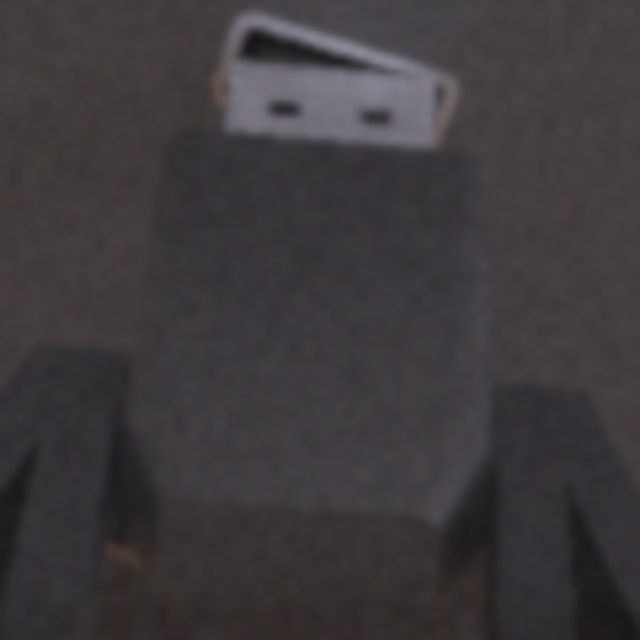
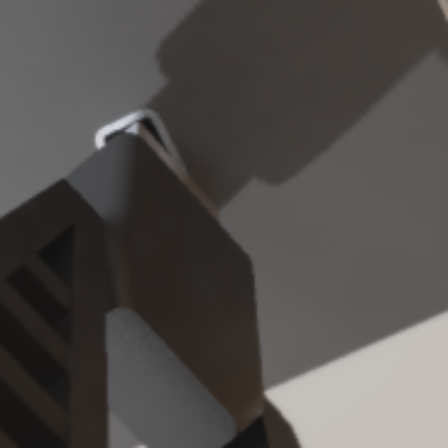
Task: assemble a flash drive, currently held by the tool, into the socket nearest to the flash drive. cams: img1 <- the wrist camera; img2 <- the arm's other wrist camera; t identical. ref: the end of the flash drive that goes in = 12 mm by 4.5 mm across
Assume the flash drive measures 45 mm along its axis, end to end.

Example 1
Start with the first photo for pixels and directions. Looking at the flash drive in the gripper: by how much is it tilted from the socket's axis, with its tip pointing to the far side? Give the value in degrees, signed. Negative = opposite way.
0

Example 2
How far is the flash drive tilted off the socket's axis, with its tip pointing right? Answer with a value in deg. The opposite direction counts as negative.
0

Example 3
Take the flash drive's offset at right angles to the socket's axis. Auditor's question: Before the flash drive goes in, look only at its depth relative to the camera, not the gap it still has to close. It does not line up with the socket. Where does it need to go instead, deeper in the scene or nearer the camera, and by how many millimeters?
Nearer the camera, 0.7 mm

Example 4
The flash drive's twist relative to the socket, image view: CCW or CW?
CCW
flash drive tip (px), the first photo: (330, 100)
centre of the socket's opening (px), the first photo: (335, 90)
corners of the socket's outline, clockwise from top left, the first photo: (247, 22), (448, 85), (420, 155), (221, 94)
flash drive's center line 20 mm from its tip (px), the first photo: (318, 276)
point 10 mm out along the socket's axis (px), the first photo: (328, 172)
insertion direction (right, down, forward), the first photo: [-0.01, -0.50, 0.87]
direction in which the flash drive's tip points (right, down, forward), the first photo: [-0.02, -0.50, 0.86]
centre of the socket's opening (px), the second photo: (154, 182)
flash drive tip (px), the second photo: (161, 180)
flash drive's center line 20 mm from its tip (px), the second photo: (157, 259)
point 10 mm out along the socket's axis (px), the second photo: (152, 219)
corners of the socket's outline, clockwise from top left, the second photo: (101, 137), (149, 114), (207, 226), (160, 248)
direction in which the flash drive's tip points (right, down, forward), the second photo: [0.02, -0.32, 0.95]
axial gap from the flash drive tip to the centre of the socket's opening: 0.2 mm
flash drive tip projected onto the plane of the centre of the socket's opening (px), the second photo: (161, 179)
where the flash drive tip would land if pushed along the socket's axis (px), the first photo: (330, 99)

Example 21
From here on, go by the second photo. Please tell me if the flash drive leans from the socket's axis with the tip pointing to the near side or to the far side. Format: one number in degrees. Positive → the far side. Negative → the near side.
0
